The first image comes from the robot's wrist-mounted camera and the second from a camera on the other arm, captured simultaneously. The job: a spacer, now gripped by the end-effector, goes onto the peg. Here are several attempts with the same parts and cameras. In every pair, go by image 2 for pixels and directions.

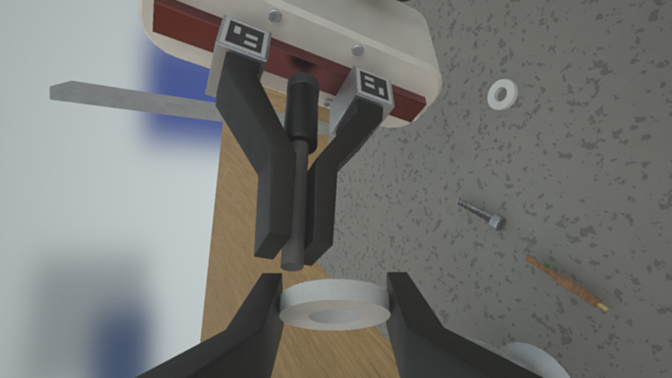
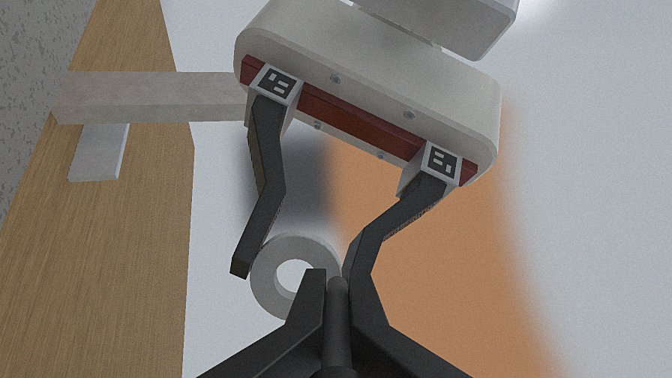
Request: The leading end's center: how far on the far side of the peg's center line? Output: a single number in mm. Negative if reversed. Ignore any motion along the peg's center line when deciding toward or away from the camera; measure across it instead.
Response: 2.9
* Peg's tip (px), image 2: (337, 285)
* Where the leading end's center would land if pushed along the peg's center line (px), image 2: (293, 289)
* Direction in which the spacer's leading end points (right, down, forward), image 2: [-0.01, 0.18, -0.98]
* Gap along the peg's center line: 6.3 mm

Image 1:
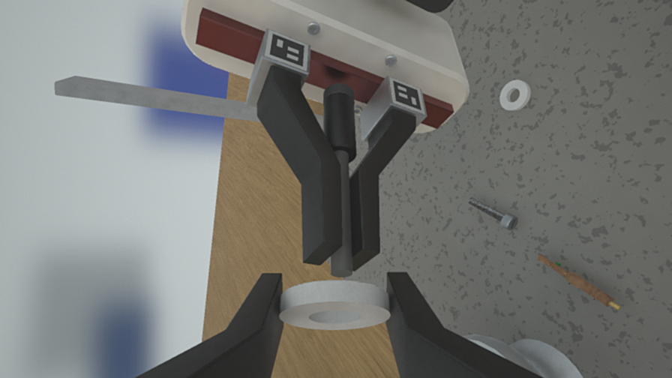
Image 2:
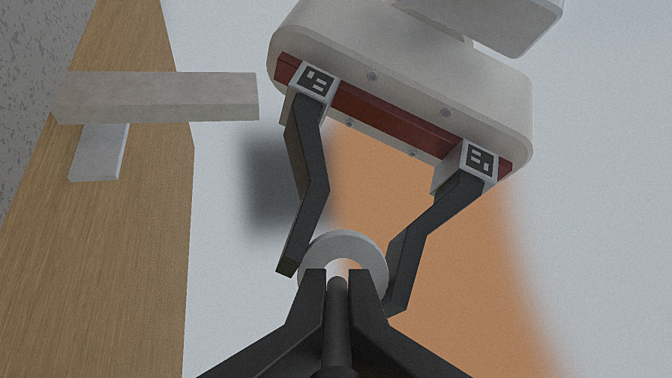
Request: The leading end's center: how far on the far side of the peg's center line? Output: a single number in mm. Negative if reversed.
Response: 0.9
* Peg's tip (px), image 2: (337, 285)
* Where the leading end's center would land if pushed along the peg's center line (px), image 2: (343, 288)
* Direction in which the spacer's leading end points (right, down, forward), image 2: [0.00, 0.18, -0.98]
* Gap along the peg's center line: 6.9 mm

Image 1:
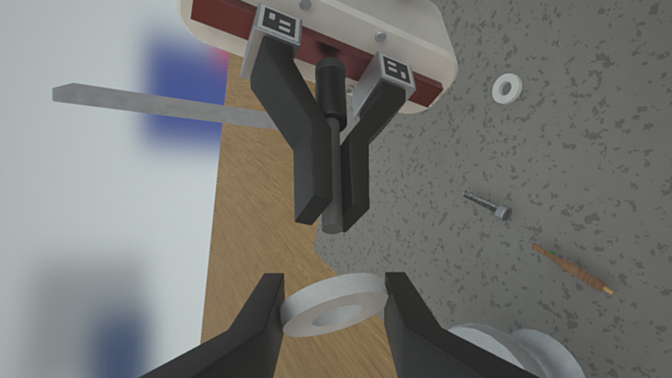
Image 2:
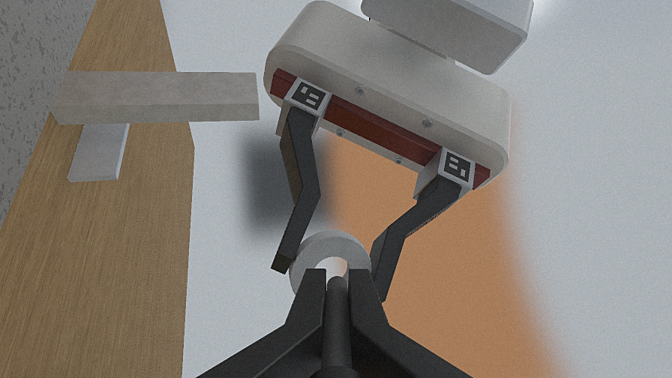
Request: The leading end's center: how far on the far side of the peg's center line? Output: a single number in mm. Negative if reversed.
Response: 4.7
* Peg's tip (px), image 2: (337, 285)
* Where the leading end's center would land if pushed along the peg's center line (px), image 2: (330, 300)
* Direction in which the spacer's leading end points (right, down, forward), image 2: [0.23, 0.29, -0.93]
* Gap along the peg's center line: 18.4 mm

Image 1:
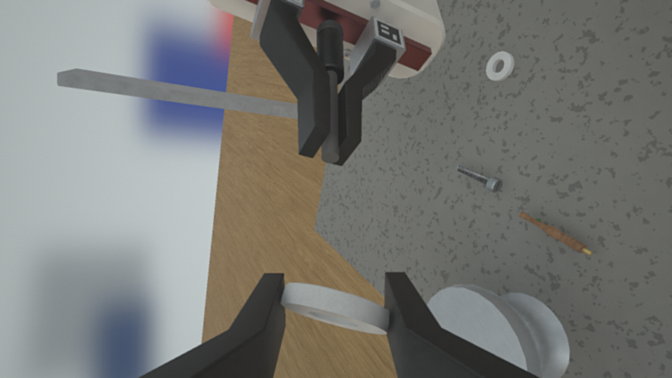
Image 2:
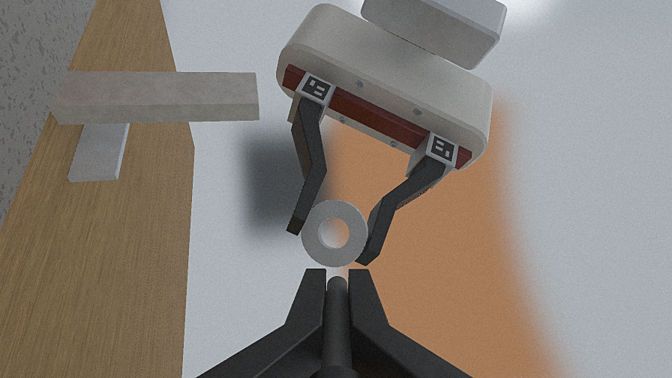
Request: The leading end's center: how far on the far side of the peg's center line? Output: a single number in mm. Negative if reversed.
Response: -0.6
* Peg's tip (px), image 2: (337, 285)
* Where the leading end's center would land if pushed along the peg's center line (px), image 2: (331, 283)
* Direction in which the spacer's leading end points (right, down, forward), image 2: [-0.19, -0.05, -0.98]
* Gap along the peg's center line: 49.5 mm

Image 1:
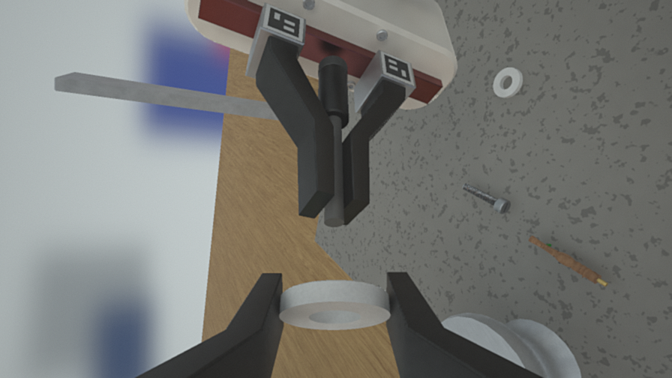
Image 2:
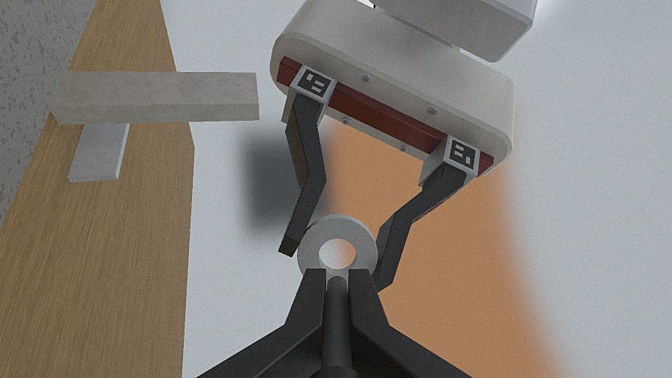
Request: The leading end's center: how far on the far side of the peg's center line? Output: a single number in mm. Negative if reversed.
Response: 0.0
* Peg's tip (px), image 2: (337, 285)
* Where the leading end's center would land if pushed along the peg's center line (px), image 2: (337, 285)
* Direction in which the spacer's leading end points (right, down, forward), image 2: [-0.01, 0.18, -0.98]
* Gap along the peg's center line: 23.4 mm

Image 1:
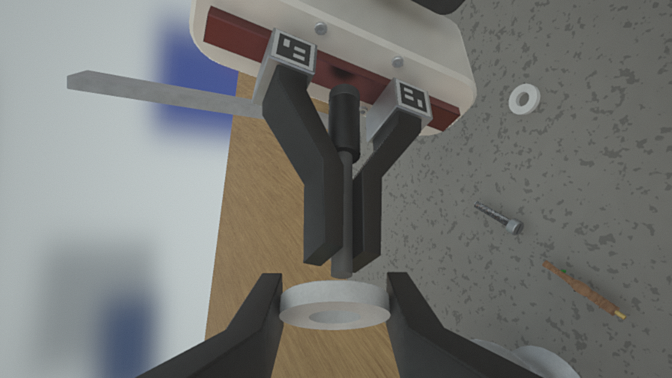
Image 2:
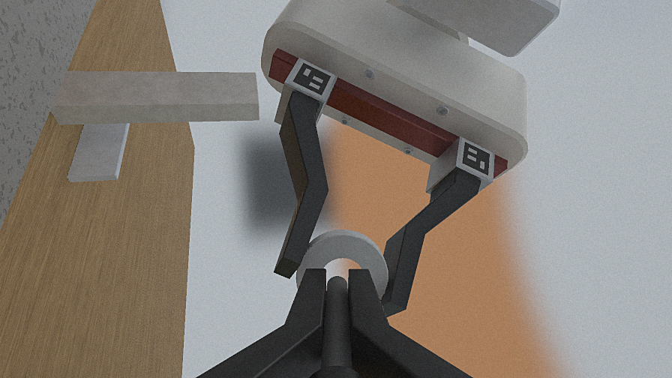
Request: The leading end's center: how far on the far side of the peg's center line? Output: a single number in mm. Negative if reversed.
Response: 0.8
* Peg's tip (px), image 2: (337, 285)
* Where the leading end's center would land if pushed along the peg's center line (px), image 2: (342, 288)
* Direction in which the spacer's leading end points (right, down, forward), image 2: [0.03, 0.19, -0.98]
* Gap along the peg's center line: 6.5 mm
